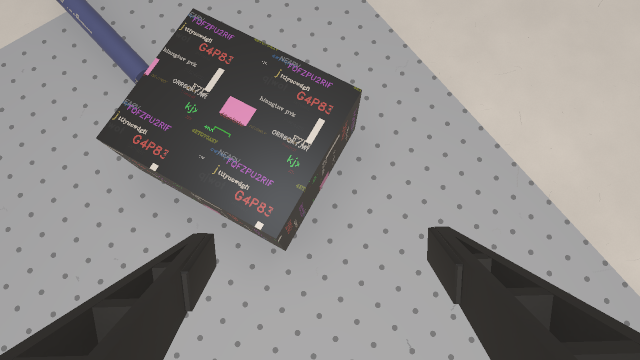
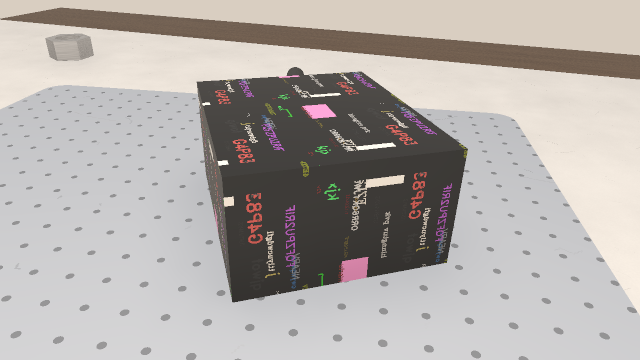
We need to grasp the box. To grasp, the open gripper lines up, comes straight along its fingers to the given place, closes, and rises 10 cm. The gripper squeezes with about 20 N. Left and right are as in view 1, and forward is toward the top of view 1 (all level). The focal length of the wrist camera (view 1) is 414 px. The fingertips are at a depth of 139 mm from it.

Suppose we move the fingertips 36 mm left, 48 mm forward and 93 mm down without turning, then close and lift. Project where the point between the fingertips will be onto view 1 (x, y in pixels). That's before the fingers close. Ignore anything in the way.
[261, 183]

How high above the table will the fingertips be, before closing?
36 mm

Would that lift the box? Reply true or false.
false
